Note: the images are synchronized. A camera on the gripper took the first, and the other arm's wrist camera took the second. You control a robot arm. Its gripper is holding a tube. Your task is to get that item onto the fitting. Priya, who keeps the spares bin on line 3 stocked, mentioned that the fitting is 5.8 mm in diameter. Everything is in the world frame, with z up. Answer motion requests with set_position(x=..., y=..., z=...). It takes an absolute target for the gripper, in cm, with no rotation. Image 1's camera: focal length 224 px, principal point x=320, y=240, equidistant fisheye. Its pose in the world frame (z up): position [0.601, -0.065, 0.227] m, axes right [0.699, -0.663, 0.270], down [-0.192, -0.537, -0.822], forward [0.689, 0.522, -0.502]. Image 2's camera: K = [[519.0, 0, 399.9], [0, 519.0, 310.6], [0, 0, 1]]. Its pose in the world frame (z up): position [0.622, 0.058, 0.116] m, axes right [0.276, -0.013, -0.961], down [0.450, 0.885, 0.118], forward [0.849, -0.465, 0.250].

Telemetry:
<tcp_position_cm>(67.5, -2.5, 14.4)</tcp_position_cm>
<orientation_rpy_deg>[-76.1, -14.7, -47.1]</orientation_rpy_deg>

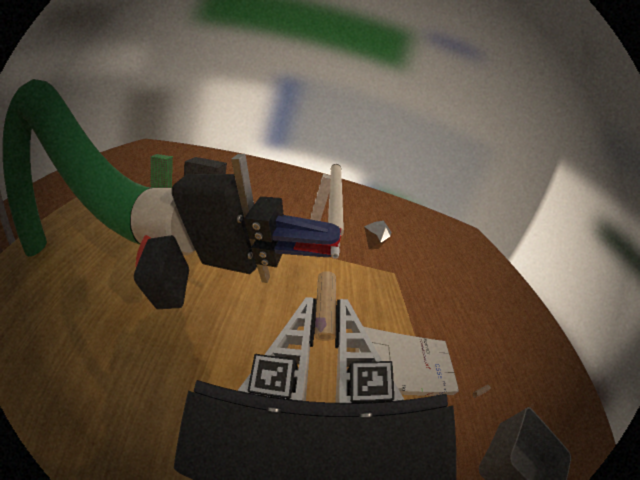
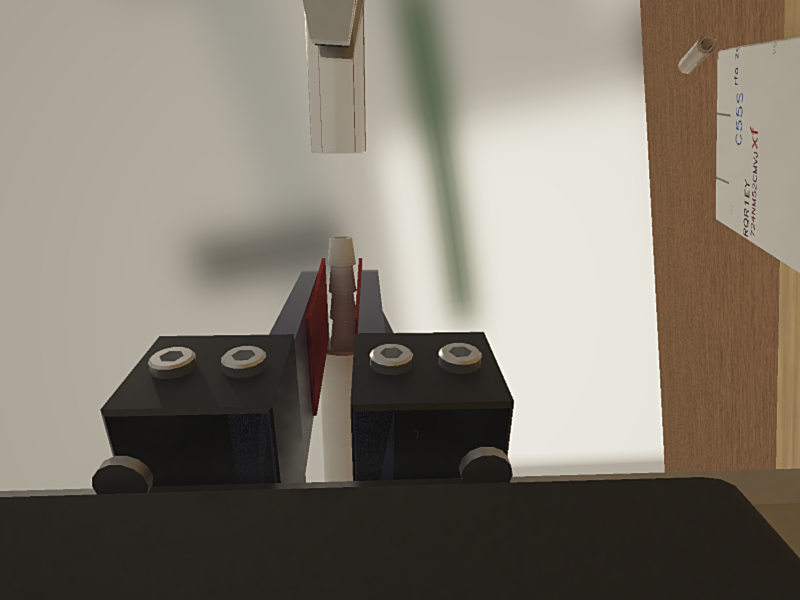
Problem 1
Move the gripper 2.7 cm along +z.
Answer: set_position(x=67.5, y=-2.5, z=17.1)

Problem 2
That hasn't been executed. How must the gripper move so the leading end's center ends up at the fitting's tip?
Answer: set_position(x=68.9, y=-1.7, z=14.9)
